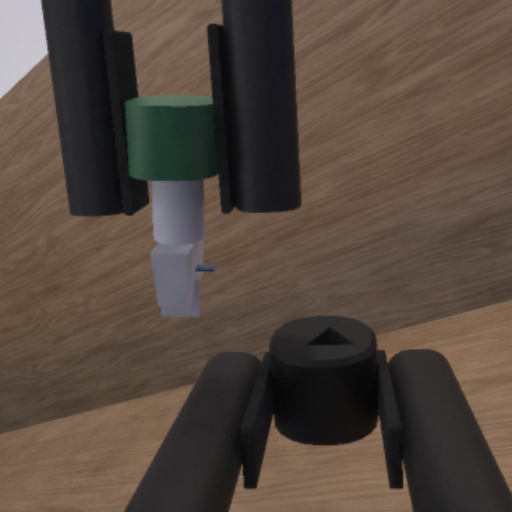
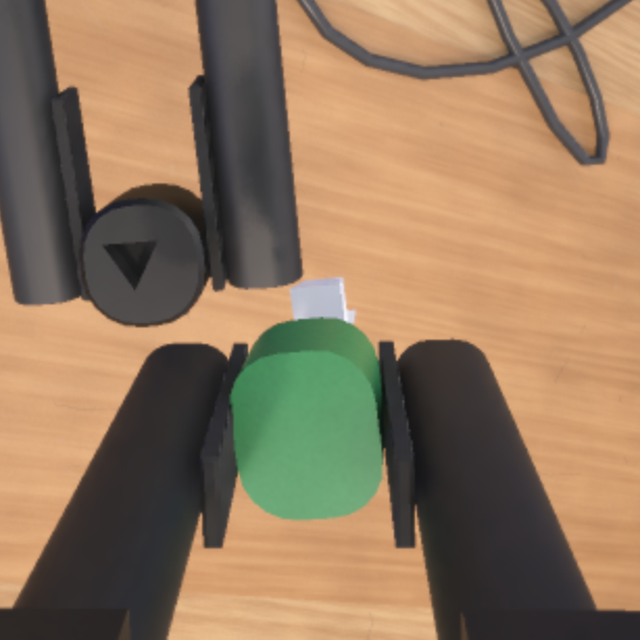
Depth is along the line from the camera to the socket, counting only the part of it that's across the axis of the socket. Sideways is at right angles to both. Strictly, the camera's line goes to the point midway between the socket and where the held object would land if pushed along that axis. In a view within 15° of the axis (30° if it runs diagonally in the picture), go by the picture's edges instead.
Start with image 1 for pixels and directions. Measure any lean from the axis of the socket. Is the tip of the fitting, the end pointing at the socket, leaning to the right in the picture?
No

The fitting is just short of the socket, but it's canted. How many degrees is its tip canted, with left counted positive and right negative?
+4°

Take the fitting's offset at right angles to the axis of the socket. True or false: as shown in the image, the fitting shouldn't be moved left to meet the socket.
True

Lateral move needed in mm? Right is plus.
28 mm

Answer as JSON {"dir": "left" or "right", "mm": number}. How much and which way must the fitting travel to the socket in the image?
{"dir": "right", "mm": 28}

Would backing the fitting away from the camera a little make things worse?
Yes
